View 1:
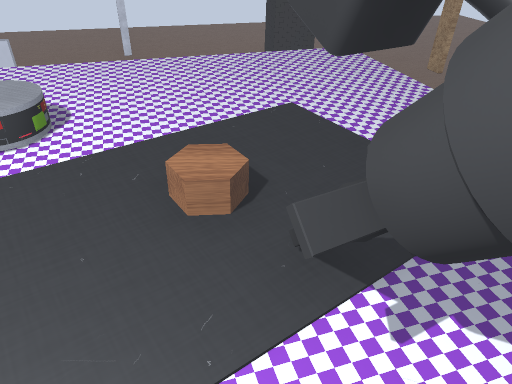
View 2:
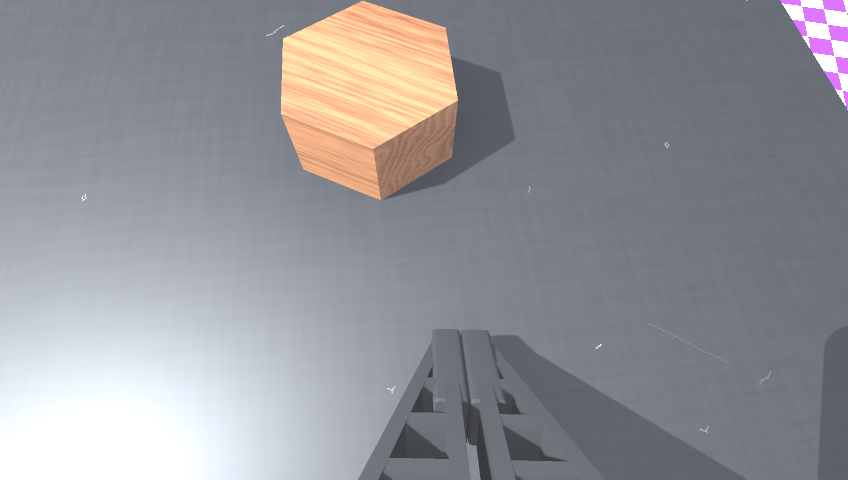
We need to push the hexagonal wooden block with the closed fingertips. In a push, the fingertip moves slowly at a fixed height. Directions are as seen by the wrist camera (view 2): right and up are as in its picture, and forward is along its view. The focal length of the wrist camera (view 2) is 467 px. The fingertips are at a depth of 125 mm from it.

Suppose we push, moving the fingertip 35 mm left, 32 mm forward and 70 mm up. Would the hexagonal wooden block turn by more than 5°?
Yes

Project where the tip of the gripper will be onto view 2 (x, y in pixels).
(348, 117)

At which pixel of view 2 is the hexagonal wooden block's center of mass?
(371, 101)

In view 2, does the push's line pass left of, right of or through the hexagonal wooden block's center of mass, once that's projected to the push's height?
Left of it
